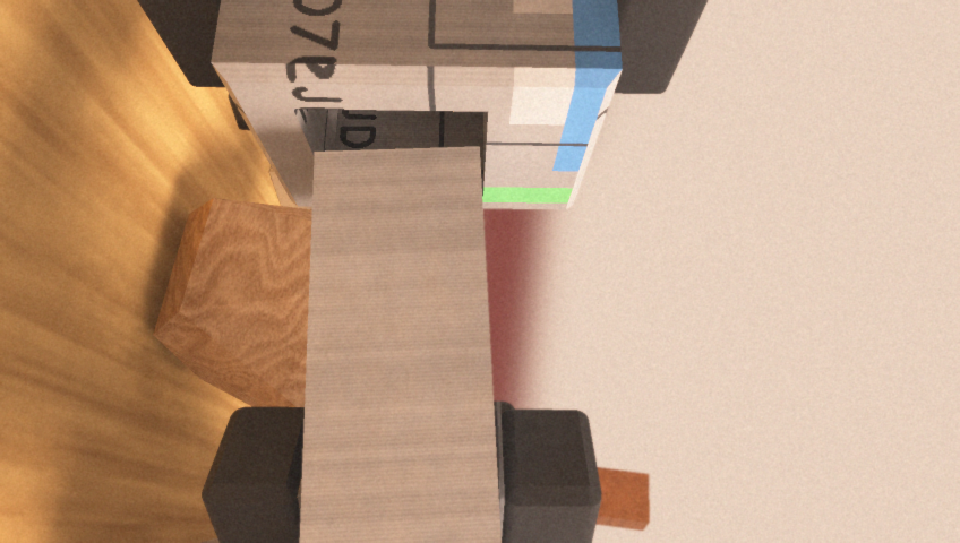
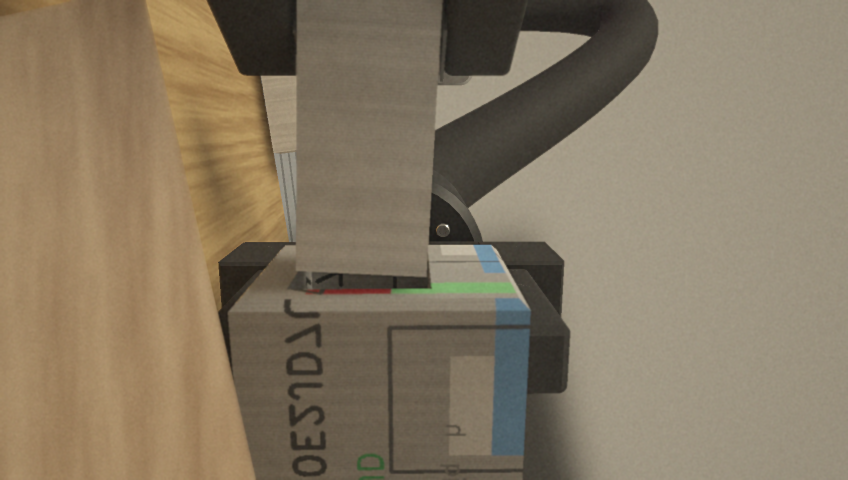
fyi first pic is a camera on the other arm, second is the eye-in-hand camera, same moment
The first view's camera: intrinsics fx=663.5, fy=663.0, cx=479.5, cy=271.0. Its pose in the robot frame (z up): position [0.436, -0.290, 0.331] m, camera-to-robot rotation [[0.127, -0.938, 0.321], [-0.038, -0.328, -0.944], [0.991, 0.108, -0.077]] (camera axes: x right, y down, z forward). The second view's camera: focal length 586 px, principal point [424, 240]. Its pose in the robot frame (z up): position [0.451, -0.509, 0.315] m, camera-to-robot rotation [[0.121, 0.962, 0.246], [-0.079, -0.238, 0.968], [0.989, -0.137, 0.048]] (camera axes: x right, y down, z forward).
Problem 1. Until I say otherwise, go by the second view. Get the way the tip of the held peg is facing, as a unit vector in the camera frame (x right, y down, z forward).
[-0.05, 0.97, 0.24]
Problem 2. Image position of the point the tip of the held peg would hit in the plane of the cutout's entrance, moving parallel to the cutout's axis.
[366, 272]
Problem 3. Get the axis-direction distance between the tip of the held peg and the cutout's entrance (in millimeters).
3.6 mm
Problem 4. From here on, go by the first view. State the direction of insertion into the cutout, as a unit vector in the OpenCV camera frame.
[0.00, -0.94, 0.33]
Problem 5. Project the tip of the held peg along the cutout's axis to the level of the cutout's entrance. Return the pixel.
[405, 167]
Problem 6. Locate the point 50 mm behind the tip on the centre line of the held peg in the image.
[408, 500]
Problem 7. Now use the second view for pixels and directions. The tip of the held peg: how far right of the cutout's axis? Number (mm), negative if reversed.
+0.3
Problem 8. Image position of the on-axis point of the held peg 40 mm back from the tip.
[372, 58]
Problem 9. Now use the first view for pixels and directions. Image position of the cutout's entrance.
[400, 157]
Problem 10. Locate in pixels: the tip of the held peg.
[404, 186]
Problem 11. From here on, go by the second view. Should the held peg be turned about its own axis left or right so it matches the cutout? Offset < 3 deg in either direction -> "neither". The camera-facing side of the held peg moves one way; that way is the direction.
neither
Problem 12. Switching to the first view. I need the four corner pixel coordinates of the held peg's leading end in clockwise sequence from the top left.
[314, 151], [479, 146], [477, 213], [343, 218]
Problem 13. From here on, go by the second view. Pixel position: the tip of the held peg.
[366, 256]
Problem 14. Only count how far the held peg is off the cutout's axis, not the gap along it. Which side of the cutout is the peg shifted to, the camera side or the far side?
The camera side, 3.3 mm.
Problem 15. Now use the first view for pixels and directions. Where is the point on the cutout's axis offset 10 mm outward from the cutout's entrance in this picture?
[397, 213]
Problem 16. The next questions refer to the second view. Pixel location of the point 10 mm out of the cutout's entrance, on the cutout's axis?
[363, 223]
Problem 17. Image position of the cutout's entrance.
[364, 268]
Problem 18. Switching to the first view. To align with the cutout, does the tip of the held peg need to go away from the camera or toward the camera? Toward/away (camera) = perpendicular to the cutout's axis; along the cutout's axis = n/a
Toward
